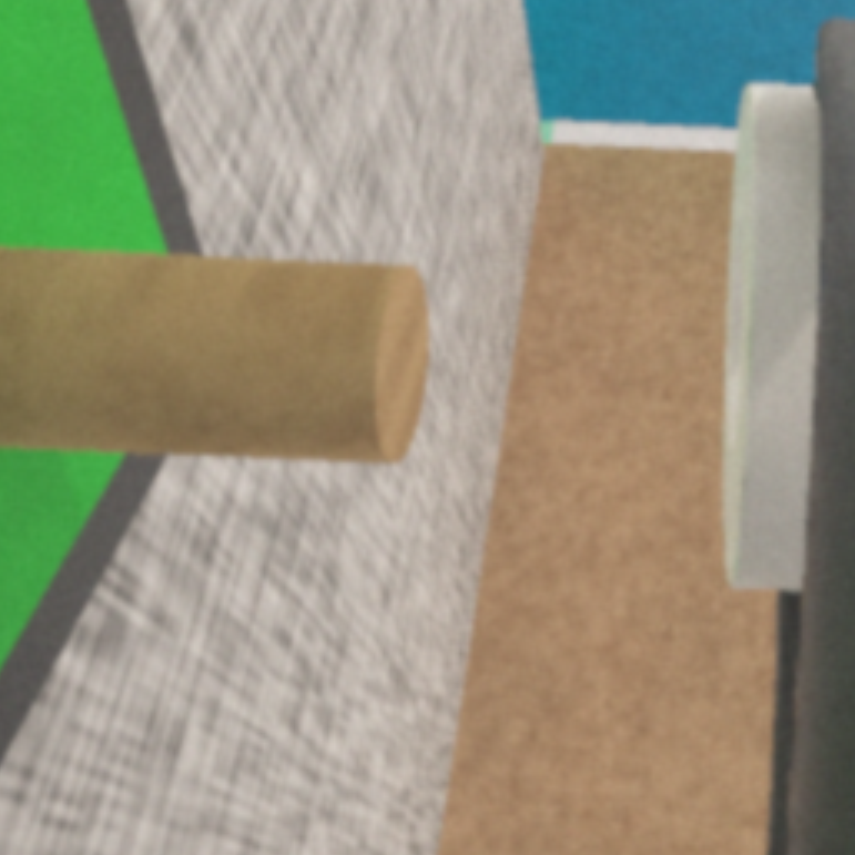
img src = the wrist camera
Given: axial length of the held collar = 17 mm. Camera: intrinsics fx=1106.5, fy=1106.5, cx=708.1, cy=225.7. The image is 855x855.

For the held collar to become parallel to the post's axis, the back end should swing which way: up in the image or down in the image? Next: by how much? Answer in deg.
Down, 1°
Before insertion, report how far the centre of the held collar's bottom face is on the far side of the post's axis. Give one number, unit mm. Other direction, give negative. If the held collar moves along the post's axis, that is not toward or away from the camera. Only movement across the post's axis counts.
-2.2
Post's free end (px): (404, 363)
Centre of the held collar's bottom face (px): (735, 331)
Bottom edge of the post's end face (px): (397, 463)
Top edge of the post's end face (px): (412, 265)
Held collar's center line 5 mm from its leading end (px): (778, 332)
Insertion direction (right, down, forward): [-1.00, -0.04, -0.01]
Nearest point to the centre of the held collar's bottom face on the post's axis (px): (732, 378)
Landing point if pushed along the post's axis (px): (403, 316)
